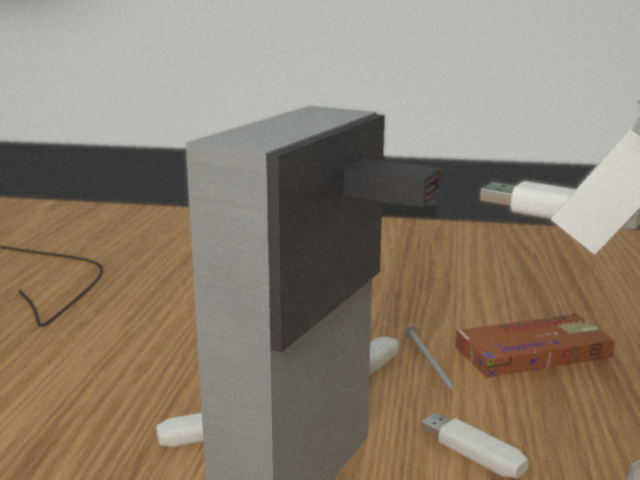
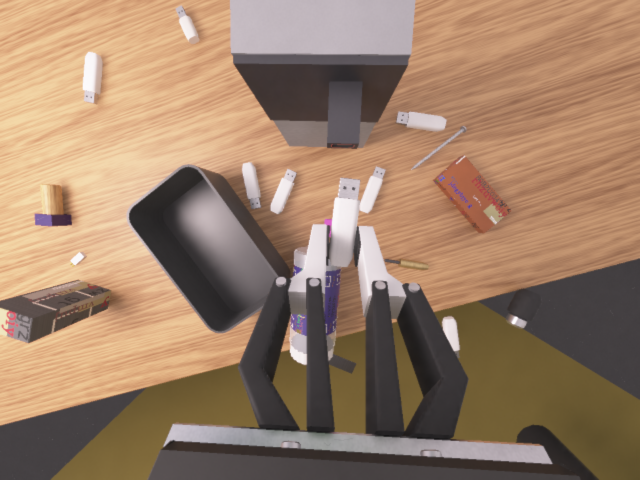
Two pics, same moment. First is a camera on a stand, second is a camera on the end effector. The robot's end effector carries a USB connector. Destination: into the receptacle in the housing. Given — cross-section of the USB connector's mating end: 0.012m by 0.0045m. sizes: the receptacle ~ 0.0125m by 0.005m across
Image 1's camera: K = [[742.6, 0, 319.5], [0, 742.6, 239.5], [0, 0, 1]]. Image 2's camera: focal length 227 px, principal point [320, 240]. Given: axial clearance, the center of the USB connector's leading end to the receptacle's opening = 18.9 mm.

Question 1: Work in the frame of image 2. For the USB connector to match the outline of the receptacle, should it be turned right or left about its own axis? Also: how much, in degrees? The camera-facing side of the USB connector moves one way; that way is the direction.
Left, 1°

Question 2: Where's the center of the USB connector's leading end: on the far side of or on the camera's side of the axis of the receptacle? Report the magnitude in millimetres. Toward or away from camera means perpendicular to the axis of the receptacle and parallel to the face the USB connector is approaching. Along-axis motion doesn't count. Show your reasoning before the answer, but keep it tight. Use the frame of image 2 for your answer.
Image 2: tip at [350, 179], receptacle at [342, 146]
Image 1: tip at [485, 190], receptacle at [432, 187]
Let g be the gap along the axis, d the offset away from image 2's camera, and s the offset to the right in image 2
s ≈ 5.5 mm
In image 2 it looks 18.4 mm out along the axis: 0.96 g + 0.27 d - 0.01 s = 18.4
In image 1 it looks -1.3 mm across the axis (down is positive): 0.94 d - 0.34 s = -1.3
Solving: g = 19.1 mm, d = 0.6 mm
=> Far side, 0.6 mm

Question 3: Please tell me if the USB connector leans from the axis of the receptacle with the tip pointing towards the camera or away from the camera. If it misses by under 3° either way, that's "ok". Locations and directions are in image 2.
ok

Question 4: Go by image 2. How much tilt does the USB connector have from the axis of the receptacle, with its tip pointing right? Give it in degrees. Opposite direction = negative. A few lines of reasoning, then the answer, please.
Tip at [350, 179]
50 mm back along its center line: [339, 259]
If it were straight, that would be at [346, 260]
The difference has a component of 6.2 px left
At about 1.59 px/mm, that's 6.2 / 1.59 = 3.9 mm
Its back end leans asin(3.9 / 50) = 4° that way, so its tip points right
=> 4

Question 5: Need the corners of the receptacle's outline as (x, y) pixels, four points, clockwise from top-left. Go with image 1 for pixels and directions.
[426, 184], [438, 177], [437, 189], [426, 197]

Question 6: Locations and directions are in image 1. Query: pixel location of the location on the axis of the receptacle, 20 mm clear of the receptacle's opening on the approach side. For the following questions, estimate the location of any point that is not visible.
[484, 194]

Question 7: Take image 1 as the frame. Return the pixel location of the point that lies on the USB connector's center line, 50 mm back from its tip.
[627, 215]

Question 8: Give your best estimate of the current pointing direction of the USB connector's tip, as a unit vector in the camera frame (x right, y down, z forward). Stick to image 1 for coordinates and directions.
[-0.84, -0.20, 0.50]

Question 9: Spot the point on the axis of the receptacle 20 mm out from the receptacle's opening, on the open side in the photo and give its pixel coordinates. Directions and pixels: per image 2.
[340, 180]

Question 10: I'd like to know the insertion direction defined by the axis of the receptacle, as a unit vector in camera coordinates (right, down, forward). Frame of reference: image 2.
[0.03, -0.99, -0.13]

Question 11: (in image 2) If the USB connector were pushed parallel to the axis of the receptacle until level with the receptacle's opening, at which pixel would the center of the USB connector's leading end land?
[351, 146]

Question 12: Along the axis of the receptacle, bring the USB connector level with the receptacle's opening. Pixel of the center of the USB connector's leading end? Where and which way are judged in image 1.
[437, 184]

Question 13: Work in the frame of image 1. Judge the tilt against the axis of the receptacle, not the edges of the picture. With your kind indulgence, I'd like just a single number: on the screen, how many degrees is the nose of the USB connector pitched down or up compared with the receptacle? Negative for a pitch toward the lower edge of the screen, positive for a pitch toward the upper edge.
+2°
